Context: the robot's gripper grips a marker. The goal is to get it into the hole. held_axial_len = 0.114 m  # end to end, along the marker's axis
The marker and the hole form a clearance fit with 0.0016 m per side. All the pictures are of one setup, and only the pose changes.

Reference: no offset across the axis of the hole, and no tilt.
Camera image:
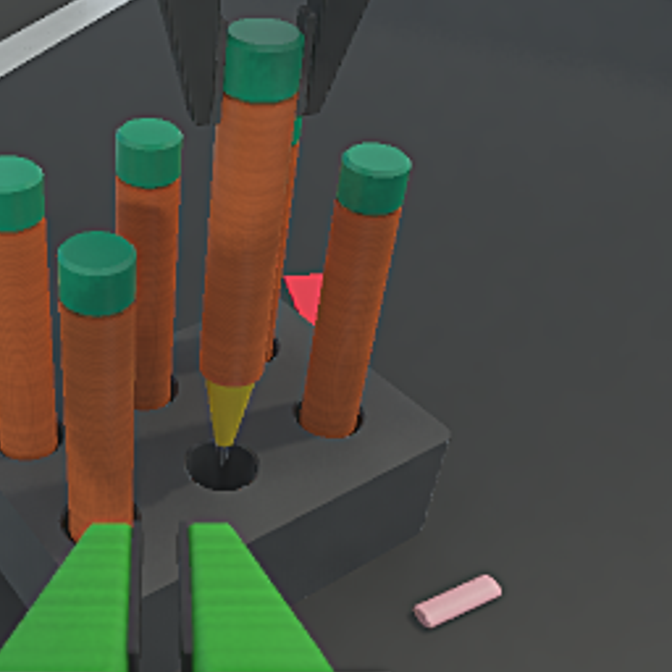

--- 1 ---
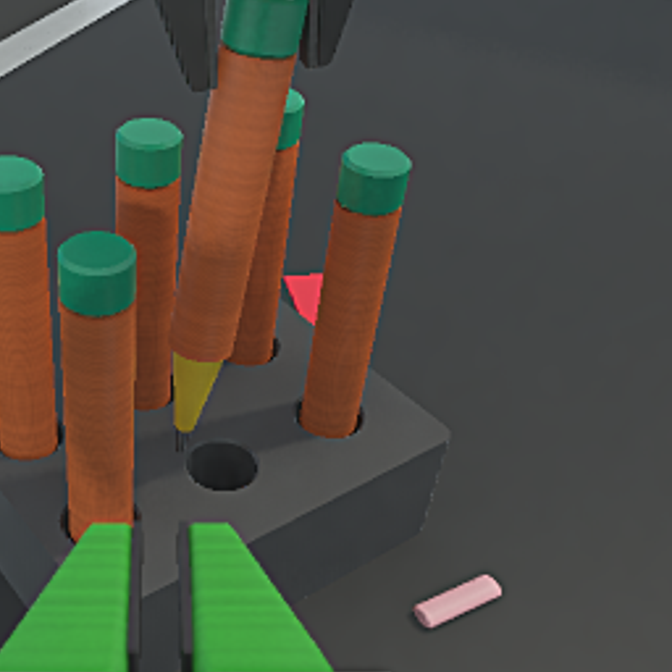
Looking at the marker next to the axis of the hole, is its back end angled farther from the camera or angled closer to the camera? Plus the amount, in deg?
farther, 6°
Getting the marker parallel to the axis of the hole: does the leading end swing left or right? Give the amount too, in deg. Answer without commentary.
right, 6°
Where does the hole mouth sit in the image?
x=221, y=463
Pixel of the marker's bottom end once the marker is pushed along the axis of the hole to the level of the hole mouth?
x=178, y=469

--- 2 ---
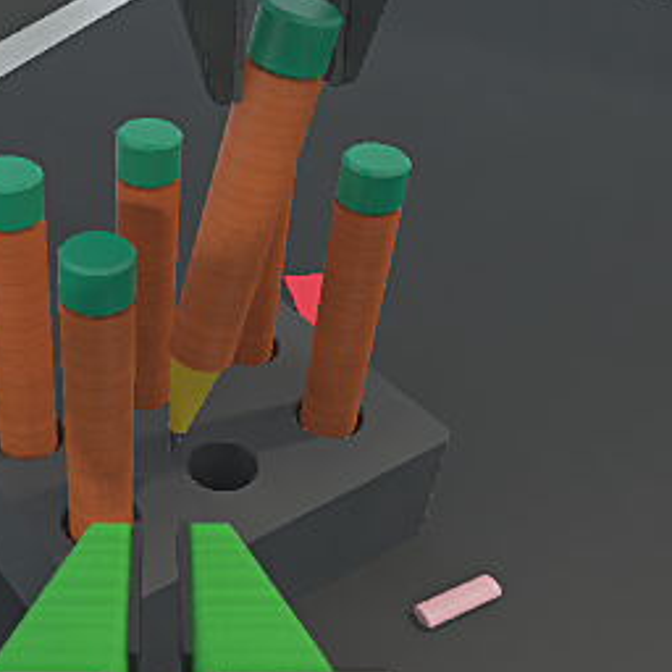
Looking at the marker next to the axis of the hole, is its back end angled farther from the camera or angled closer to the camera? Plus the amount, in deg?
farther, 1°
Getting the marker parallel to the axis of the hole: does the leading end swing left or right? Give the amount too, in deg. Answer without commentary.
right, 10°
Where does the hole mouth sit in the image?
x=221, y=463
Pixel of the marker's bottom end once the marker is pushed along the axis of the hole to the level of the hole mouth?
x=169, y=473

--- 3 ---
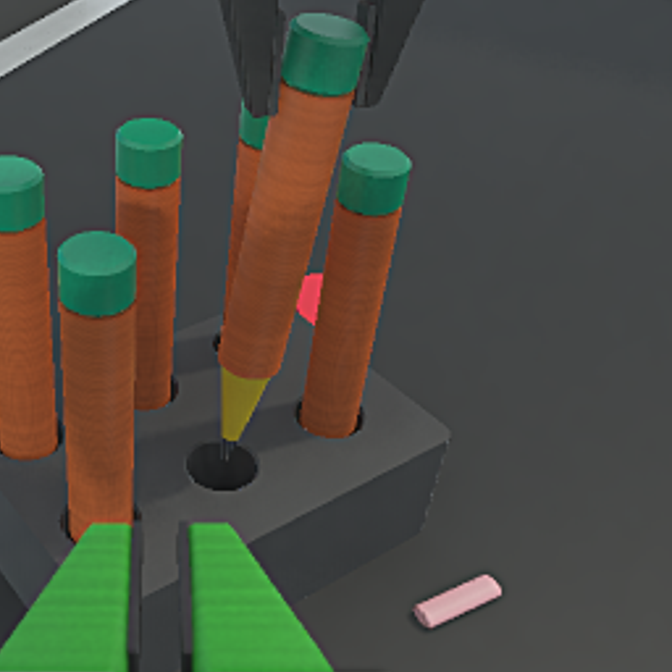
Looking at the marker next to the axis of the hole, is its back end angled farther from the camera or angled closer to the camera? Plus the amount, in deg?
farther, 3°
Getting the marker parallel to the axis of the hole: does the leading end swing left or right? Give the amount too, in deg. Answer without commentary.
right, 6°
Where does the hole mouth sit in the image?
x=221, y=463
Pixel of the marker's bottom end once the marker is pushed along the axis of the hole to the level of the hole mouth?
x=224, y=458

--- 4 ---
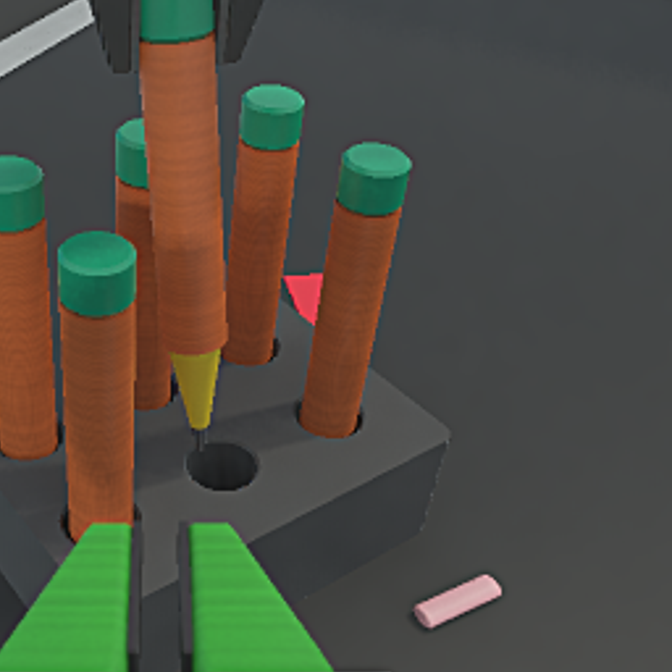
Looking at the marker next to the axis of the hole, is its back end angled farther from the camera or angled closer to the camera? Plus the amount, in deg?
farther, 7°
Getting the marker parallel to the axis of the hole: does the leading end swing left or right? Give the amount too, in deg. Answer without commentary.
left, 7°
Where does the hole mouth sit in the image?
x=221, y=463
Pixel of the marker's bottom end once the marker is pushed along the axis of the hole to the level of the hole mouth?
x=199, y=471

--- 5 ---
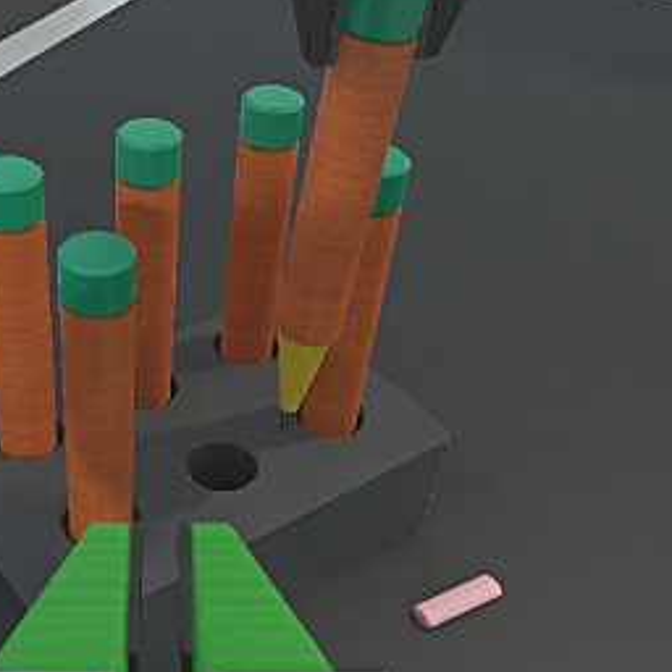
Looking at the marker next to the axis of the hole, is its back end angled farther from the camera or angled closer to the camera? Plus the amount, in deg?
farther, 2°
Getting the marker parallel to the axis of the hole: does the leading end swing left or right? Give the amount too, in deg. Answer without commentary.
right, 4°
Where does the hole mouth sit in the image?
x=221, y=463
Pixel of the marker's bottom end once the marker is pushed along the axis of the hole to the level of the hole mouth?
x=278, y=462

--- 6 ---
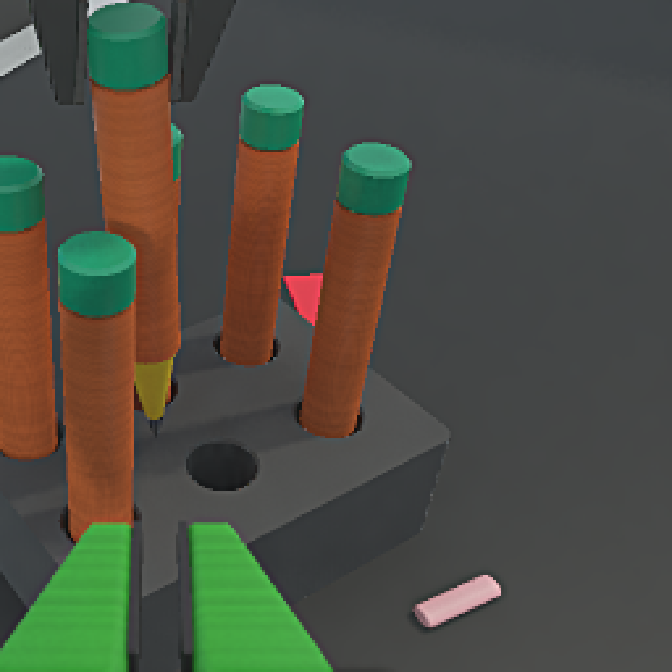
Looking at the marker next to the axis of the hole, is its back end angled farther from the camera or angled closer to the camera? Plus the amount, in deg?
closer, 4°
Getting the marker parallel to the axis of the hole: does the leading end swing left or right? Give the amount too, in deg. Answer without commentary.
left, 4°
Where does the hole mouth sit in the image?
x=221, y=463
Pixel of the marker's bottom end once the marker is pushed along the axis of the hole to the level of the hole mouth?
x=155, y=439

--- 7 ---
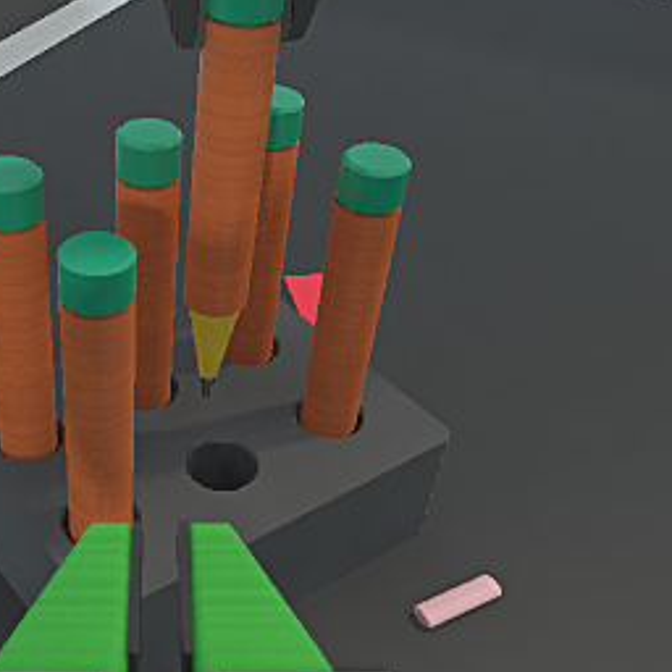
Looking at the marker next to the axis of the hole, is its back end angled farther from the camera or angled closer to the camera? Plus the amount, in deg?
closer, 2°
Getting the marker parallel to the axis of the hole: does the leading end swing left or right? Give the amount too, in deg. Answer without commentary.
right, 1°
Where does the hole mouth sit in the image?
x=221, y=463
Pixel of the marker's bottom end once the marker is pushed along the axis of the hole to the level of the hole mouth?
x=203, y=425
